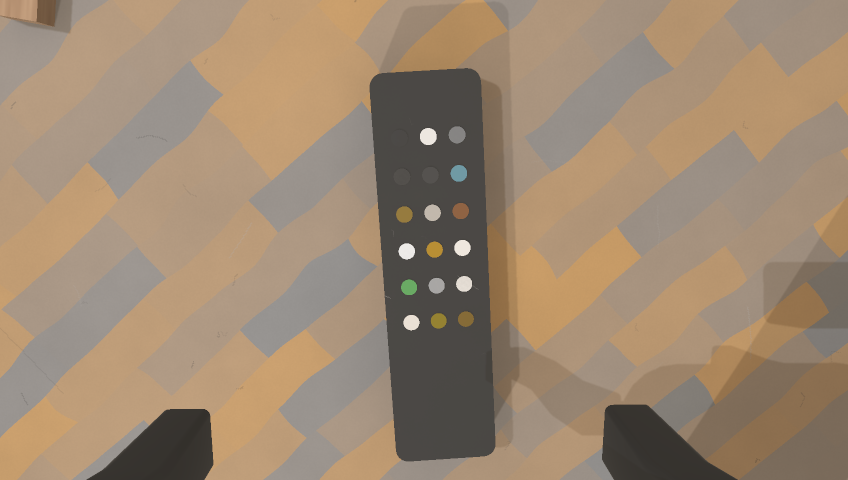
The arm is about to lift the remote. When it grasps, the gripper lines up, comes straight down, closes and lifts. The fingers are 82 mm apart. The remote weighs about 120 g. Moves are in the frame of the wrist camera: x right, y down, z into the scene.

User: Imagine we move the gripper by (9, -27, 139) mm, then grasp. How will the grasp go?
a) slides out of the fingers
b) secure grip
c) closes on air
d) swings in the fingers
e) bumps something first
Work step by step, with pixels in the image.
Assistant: Open fingertips: (344, 271) and (529, 271)
Their height above the table: 13 mm
Way in: clear.
The fingers overlap it by 6 mm from their tips.
Width at the pads: 45 mm
Once gripped, the pads press on it head-on.
Weight: about 120 g
Center of mass: (435, 271), 0 mm horizontally from the middle of where it's gripped
The pads can hold that.
Answer: b
